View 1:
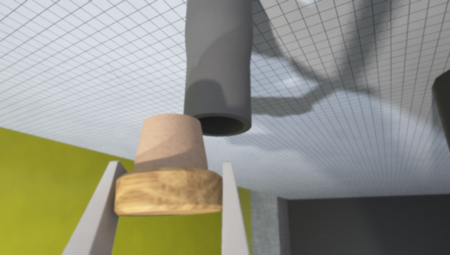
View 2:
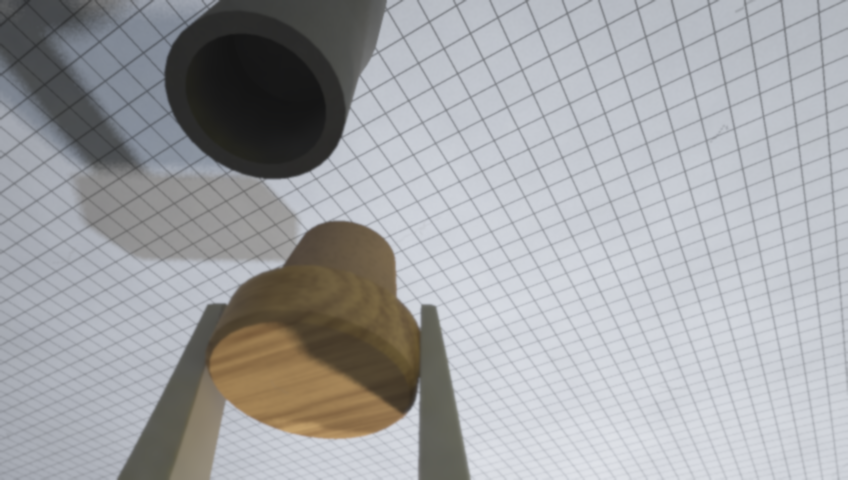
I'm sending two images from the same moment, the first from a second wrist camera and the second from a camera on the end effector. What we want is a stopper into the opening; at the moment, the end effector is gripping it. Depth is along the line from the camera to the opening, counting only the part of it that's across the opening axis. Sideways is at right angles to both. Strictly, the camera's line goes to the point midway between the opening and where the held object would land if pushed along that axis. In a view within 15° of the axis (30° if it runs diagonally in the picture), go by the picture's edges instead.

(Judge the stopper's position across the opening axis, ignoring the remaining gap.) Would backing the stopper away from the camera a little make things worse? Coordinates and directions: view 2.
Yes
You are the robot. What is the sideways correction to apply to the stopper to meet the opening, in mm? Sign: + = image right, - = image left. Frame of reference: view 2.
-21.8 mm
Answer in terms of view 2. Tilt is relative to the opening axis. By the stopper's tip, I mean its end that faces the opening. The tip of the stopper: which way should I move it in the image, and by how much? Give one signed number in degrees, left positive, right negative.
3°
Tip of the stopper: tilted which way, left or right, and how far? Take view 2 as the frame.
3° to the right
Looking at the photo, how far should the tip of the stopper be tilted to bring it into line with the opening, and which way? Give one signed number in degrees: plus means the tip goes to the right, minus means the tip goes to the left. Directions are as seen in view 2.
-3°
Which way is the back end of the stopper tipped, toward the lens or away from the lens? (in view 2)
Away from the lens
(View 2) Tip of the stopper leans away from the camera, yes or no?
No
